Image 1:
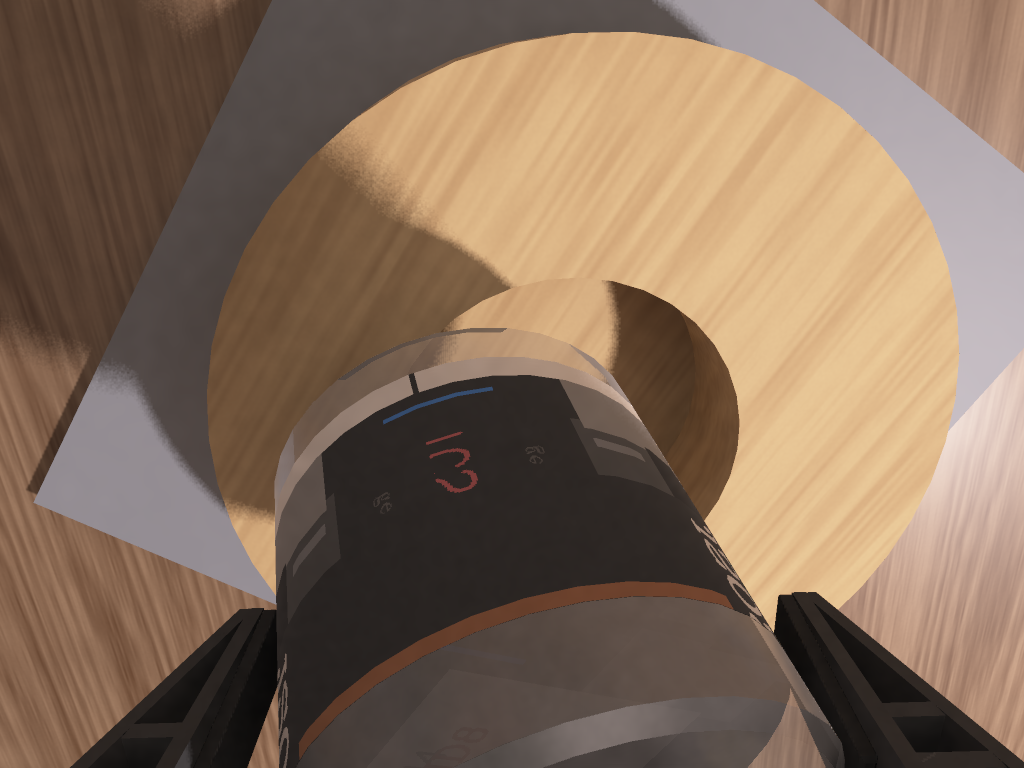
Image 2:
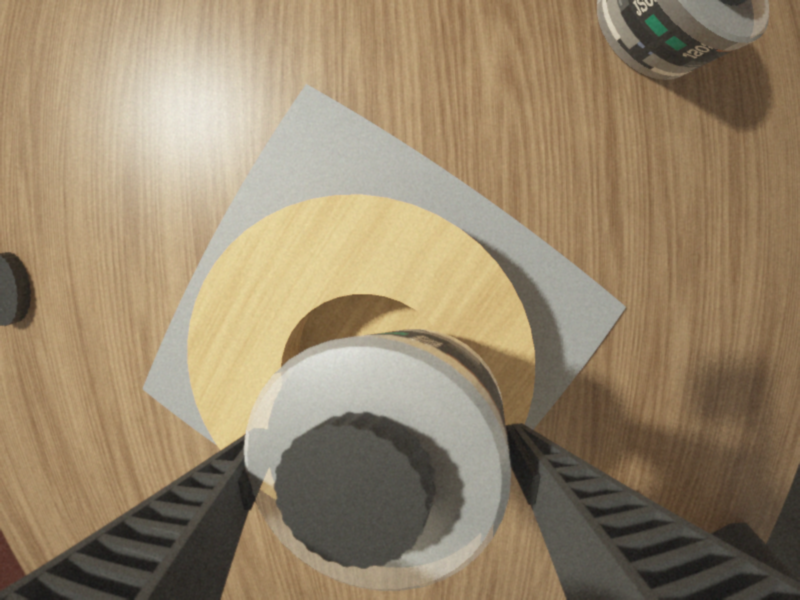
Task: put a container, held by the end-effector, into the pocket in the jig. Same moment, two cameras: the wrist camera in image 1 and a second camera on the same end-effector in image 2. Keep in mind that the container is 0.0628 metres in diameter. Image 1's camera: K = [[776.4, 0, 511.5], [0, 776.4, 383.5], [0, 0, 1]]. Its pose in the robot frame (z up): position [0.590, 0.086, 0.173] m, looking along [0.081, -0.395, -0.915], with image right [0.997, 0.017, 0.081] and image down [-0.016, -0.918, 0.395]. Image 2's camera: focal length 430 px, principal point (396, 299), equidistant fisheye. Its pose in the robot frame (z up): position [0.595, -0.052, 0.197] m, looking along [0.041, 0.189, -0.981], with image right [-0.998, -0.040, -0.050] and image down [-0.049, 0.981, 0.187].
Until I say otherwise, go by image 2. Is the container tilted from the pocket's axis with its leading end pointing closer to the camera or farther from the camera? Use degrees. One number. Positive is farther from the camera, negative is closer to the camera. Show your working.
Leading end at (416, 414)
50 mm back along its center line: (382, 456)
If it were straight, that would be at (415, 496)
The difference has a component of 30.5 px closer to the camera
At about 3.14 px/mm, that's 30.5 / 3.14 = 9.7 mm
Its rear end leans asin(9.7 / 50) = 11° that way, so its leading end points farther from the camera
Answer: +11

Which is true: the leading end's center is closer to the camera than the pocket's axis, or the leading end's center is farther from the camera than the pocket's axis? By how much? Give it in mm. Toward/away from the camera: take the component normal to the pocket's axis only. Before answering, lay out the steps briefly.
Image 2: leading end at (416, 414), pocket at (365, 380)
Image 1: leading end at (462, 476), pocket at (566, 449)
Let g be the gap along the axis, d the offset away from image 2's camera, and s the offset to the right in image 2
s ≈ 21.6 mm
In image 2 it looks 6.2 mm out along the axis: 0.39 g + 0.91 d - 0.15 s = 6.2
In image 1 it looks -0.7 mm out along the axis: 0.49 g - 0.8 d - 0.35 s = -0.7
Solving: g = 18.2 mm, d = 2.6 mm
Answer: 2.6 mm farther

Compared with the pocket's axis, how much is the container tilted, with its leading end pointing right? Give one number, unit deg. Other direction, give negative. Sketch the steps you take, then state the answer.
Leading end at (416, 414)
50 mm back along its center line: (382, 456)
If it were straight, that would be at (415, 496)
The difference has a component of 39.0 px left
At about 3.9 px/mm, that's 39.0 / 3.9 = 10.0 mm
Its rear end leans asin(10.0 / 50) = 12° that way, so its leading end points right
Answer: +12

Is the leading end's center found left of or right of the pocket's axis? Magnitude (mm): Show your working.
Leading end at (416, 414), pocket at (365, 380)
Gap along the axis ≈ 18.3 mm
Pushed straight in, it lands at (417, 394)
Its miss has a component of 53.7 px right
Scale that way ≈ 2.49 px/mm
Offset = 53.7 / 2.49 = 21.6 mm
Answer: 21.6 mm right
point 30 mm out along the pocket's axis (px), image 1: (592, 535)
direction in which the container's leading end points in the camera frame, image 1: [-0.25, -0.57, 0.78]
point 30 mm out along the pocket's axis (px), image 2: (354, 412)
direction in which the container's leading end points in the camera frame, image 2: [0.22, 0.04, 0.98]
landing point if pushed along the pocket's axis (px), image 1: (460, 429)
